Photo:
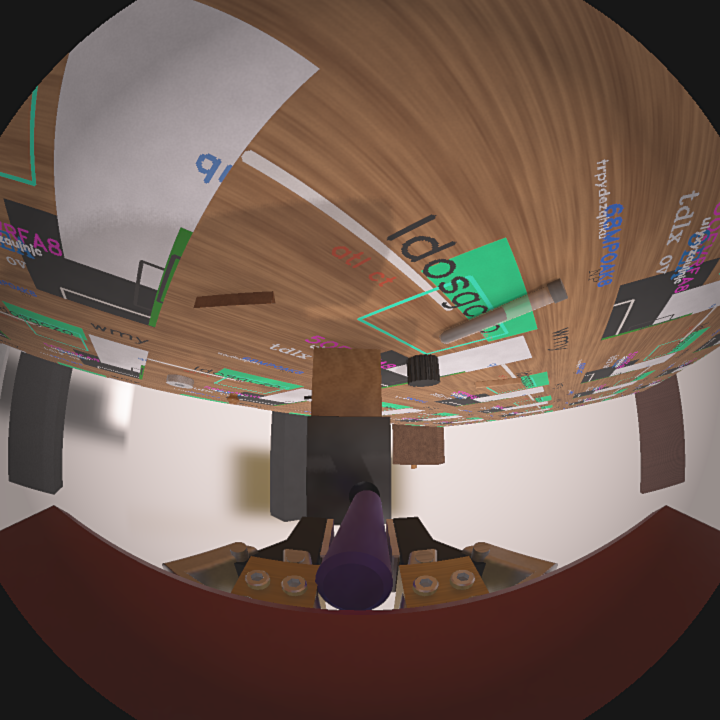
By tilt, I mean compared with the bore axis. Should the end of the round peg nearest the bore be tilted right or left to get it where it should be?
left
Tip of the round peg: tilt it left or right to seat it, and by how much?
Left by 9°
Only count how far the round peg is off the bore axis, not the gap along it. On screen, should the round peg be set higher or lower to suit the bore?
higher
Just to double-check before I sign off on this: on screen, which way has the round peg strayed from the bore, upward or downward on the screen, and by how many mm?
Downward, 2 mm
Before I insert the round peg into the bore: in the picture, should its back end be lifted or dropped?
Dropped
